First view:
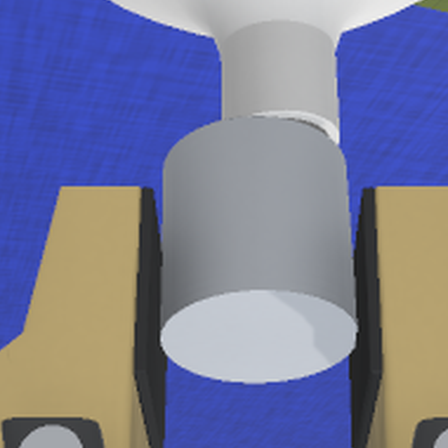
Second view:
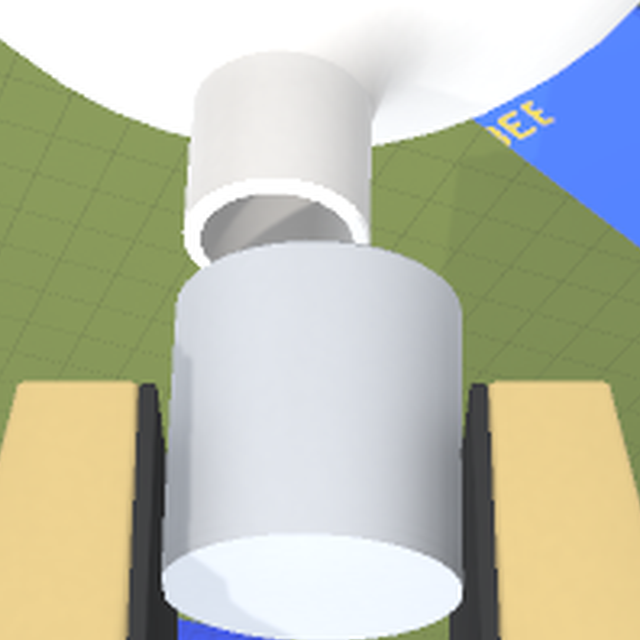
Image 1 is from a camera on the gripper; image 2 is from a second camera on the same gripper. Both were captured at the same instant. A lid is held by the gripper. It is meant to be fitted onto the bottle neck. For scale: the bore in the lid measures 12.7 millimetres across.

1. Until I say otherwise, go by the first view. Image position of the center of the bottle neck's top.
(281, 142)
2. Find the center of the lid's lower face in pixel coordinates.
(254, 169)
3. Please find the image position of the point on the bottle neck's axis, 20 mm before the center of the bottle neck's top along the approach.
(288, 342)
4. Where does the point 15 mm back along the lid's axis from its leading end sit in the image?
(258, 313)
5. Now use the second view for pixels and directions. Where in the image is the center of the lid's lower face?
(318, 310)
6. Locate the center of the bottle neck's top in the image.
(276, 242)
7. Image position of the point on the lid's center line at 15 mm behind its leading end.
(312, 549)
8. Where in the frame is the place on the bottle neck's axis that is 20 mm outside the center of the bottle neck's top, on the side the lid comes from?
(263, 539)
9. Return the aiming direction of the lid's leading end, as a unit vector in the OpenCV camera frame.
[0.03, -0.91, 0.40]
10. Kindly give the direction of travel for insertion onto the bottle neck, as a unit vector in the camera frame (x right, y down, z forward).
[0.03, -0.86, 0.52]
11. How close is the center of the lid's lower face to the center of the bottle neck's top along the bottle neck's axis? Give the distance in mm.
3.7 mm
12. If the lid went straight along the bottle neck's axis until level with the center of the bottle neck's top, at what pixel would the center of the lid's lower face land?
(320, 259)
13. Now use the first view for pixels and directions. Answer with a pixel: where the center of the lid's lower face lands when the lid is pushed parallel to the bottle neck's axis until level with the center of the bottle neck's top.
(253, 134)
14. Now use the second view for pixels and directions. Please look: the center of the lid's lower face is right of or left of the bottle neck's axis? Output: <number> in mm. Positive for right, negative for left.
2.6
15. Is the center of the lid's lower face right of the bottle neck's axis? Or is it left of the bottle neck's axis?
right
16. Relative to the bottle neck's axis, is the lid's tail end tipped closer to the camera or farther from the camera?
farther
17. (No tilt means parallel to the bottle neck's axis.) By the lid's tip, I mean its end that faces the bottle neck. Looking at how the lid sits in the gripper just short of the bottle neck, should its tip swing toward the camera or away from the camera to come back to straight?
Its tip should swing 7° away from the camera.
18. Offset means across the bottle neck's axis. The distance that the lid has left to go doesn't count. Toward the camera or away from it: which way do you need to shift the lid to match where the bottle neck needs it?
Toward
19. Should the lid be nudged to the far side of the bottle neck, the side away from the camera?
No
